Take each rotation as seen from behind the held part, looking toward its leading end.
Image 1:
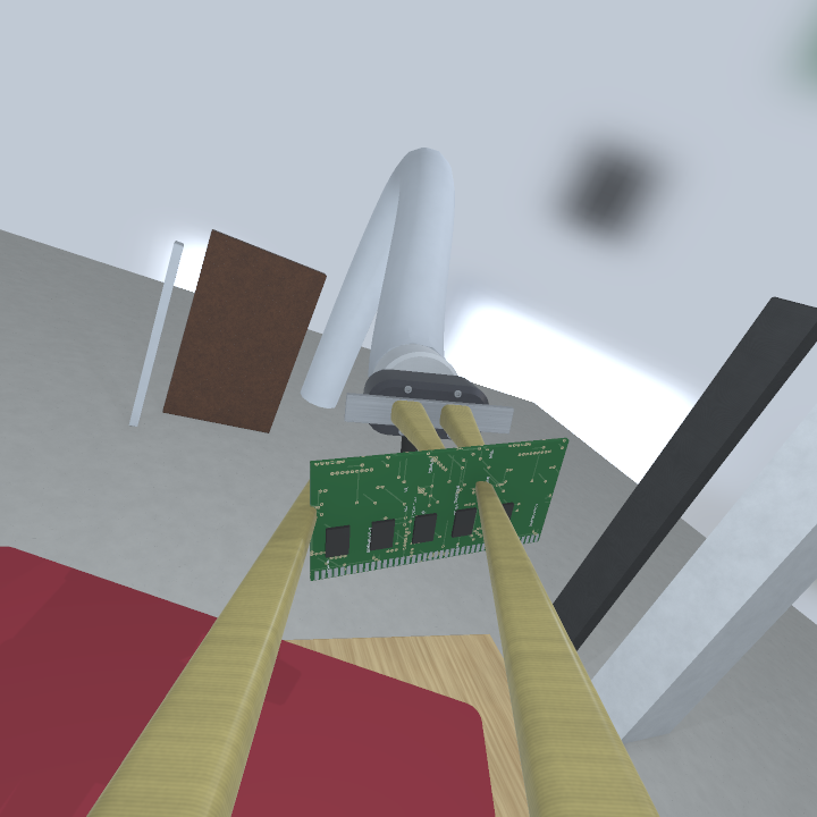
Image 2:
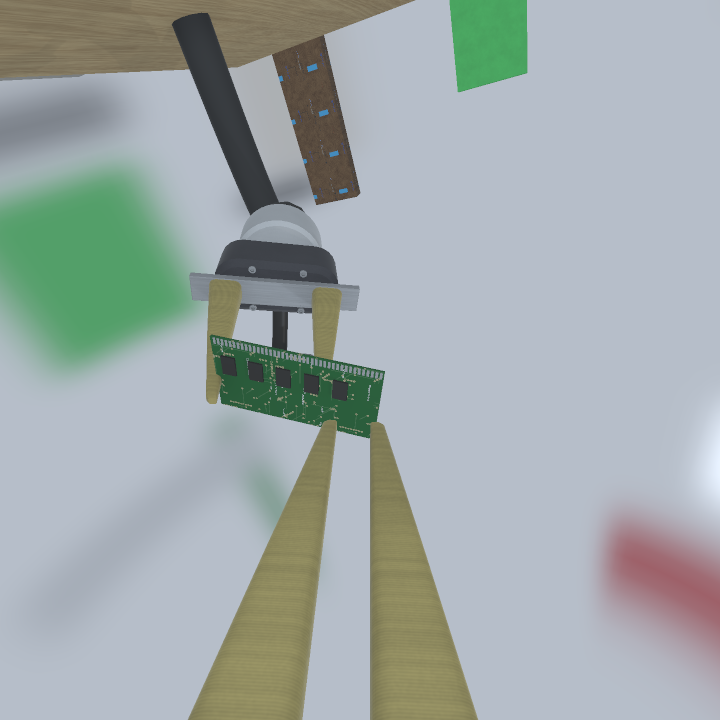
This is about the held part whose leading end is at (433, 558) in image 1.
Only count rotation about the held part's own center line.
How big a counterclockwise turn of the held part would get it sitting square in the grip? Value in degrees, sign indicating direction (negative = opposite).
-19
